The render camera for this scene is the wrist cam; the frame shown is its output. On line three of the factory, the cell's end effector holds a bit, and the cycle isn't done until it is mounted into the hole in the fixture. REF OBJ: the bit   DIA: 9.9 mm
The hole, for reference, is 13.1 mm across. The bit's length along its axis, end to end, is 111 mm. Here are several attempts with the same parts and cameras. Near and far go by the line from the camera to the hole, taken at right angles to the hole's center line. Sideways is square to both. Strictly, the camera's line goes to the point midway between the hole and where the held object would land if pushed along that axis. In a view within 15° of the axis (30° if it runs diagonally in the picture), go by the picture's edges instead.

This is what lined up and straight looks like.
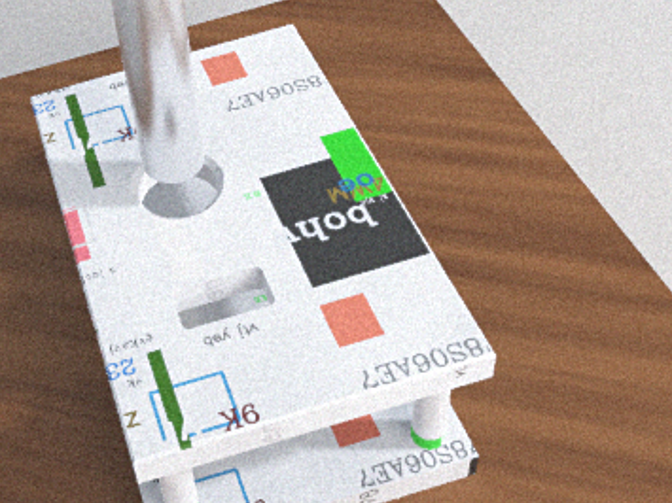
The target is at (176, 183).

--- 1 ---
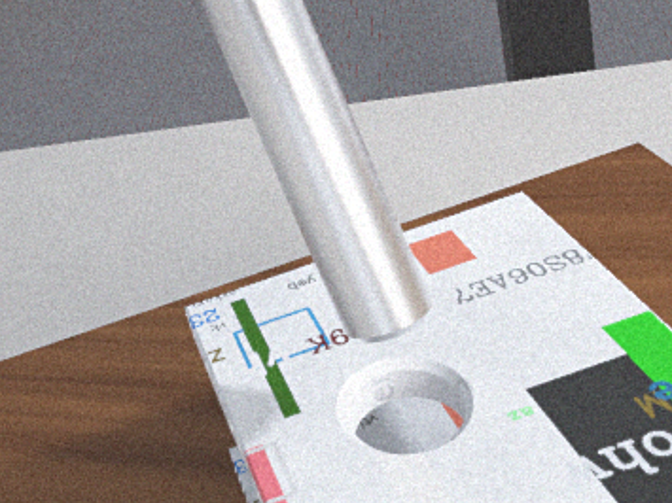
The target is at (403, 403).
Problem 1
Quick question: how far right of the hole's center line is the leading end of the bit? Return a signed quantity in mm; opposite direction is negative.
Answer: 0.6
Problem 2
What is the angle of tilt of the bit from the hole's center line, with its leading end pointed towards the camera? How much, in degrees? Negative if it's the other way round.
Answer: 22
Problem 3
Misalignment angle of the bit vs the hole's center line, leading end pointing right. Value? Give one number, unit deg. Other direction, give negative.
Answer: 11
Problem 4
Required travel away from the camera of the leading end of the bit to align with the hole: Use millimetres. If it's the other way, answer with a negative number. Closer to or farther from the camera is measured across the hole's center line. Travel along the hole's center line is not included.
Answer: 1.7

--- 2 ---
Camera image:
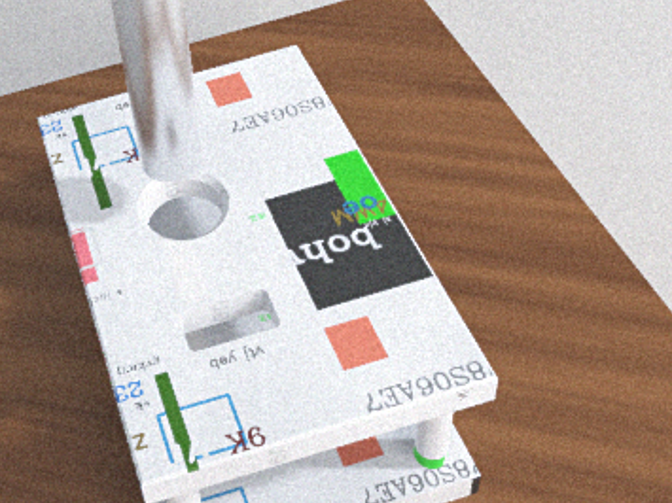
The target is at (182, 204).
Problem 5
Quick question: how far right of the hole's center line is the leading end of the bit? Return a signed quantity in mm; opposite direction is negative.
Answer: -0.5
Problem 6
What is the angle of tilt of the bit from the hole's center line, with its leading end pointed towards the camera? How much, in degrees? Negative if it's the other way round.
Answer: 0
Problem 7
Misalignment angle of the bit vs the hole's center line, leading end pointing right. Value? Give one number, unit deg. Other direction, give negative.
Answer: 0
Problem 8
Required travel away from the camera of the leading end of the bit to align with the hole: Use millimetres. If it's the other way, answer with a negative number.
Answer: -1.1

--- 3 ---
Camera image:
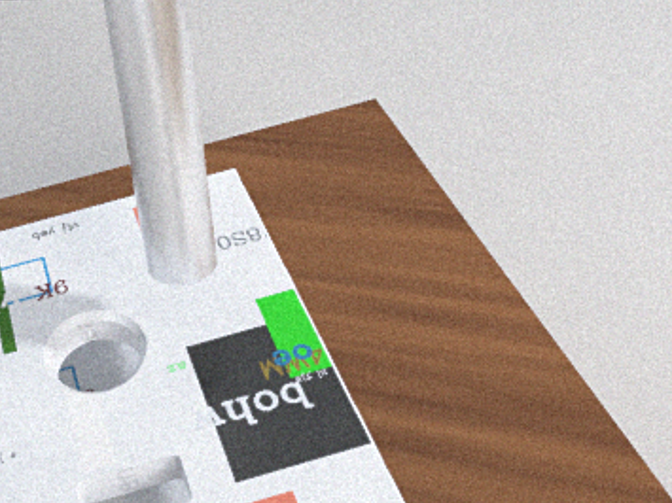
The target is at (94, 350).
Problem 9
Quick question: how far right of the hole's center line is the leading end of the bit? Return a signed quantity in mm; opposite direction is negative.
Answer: 14.6
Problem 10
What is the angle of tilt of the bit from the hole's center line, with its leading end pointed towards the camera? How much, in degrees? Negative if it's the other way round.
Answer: 12
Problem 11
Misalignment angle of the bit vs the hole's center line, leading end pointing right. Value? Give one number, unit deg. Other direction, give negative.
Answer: -1
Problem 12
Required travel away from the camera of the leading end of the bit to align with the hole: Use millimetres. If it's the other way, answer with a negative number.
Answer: -1.0

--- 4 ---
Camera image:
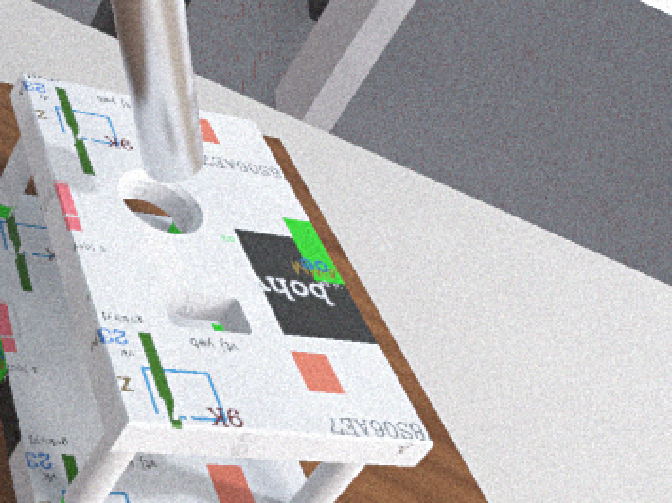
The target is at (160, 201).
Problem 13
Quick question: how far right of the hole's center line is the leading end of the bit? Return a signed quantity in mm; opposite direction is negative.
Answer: -1.2
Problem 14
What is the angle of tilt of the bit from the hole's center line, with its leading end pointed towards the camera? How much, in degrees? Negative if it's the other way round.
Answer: -23
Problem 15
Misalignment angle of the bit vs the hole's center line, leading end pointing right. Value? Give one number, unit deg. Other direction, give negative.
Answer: 25
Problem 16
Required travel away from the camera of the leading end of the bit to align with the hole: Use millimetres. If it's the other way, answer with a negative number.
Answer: 1.1

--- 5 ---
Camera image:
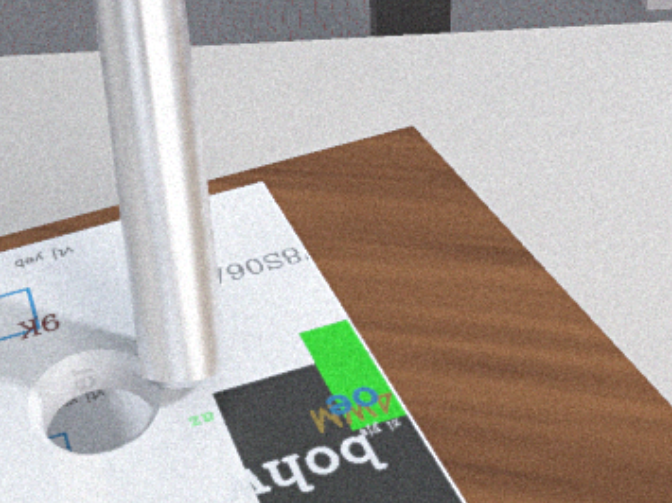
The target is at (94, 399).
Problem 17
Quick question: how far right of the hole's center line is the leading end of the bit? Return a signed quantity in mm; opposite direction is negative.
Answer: 10.5
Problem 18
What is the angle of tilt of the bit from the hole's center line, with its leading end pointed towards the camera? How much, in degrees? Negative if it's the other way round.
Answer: 29
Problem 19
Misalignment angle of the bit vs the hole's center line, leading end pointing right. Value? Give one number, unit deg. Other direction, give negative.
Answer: -4

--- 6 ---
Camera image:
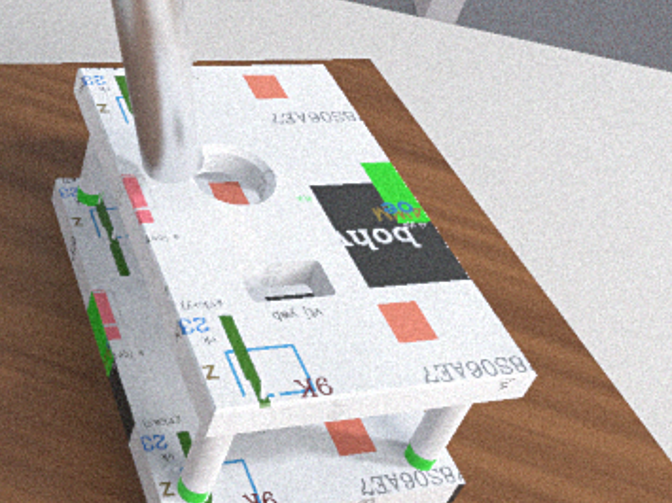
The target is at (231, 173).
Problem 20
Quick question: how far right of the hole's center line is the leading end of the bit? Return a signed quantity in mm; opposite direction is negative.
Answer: -9.3
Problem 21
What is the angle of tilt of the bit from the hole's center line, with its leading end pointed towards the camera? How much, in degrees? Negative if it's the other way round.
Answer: -11
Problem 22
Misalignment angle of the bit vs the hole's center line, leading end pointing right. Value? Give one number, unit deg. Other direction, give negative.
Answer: 16
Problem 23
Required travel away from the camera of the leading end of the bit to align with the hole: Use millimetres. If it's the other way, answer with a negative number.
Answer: 7.5

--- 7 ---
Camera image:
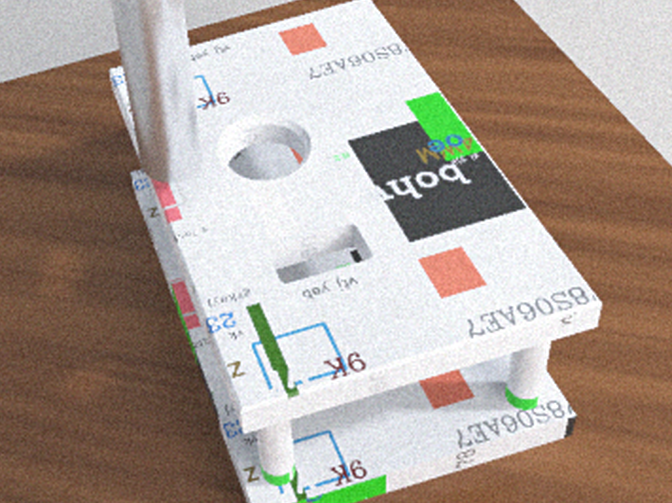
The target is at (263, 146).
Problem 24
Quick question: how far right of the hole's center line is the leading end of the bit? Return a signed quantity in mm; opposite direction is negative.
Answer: -14.8
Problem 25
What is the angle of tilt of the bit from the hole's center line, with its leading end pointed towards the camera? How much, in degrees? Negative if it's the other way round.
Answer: -2
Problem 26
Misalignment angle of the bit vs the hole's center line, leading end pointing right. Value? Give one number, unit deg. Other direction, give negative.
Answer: -1
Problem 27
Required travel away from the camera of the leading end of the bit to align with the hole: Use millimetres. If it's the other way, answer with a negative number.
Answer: 4.3
